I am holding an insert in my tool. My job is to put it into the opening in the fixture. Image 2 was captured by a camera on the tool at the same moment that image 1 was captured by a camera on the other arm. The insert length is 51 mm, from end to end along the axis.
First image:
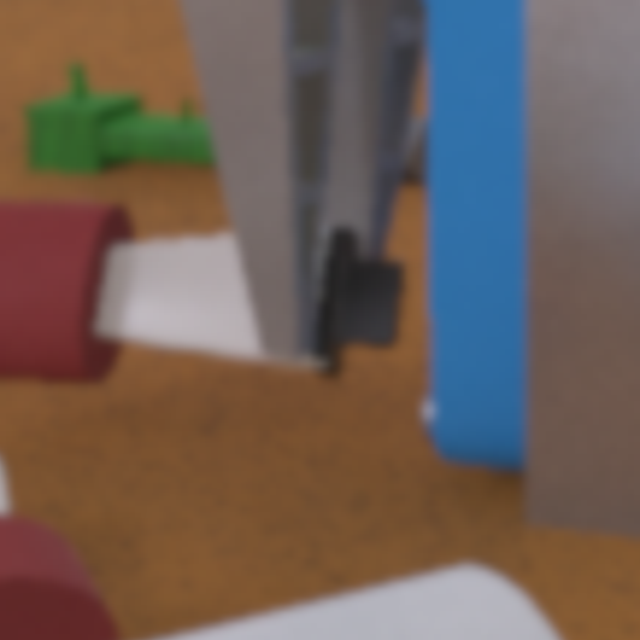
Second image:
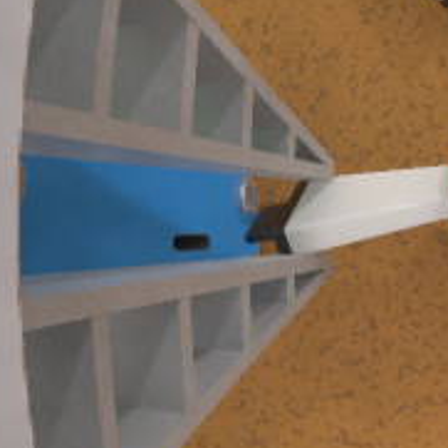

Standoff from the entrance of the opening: 7.9 mm
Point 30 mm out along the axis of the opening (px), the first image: [227, 225]
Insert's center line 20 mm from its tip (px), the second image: [370, 204]
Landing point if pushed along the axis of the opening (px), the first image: [466, 310]
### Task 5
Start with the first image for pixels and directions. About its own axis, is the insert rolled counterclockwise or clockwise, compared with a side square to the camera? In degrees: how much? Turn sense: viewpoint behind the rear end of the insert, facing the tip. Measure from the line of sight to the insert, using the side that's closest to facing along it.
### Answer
Unclear from this view: probably between 11 degrees clockwise and 20 degrees counterclockwise. I'd look again from closer, or from another side.
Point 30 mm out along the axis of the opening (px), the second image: [369, 228]
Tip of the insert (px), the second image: [255, 225]
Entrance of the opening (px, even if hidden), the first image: [472, 244]
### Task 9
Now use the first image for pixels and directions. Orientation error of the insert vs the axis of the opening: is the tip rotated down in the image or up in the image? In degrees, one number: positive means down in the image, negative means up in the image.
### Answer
-3
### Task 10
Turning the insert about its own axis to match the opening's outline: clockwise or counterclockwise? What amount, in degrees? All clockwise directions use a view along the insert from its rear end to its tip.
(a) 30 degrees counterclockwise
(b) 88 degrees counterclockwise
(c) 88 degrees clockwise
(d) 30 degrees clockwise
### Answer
d
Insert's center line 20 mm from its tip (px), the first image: [231, 297]
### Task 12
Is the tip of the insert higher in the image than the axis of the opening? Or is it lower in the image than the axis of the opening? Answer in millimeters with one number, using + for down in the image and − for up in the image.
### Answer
7.3
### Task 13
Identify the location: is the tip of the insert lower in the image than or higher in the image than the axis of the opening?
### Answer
Lower
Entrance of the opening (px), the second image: [192, 242]
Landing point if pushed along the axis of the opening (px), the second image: [213, 228]
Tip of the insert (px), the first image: [400, 304]
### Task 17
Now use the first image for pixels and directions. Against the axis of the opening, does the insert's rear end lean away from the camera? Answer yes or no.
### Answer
No
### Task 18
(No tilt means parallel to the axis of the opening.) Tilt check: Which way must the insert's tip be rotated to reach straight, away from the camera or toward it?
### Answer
The tip must be rotated 4° toward the camera.
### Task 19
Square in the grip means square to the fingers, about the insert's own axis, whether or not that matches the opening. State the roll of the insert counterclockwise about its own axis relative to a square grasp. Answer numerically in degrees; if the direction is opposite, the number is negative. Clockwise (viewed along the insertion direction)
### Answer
30
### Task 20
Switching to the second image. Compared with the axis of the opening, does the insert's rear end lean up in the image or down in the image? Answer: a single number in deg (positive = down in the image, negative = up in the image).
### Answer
-5
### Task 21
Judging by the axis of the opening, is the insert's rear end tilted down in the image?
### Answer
No
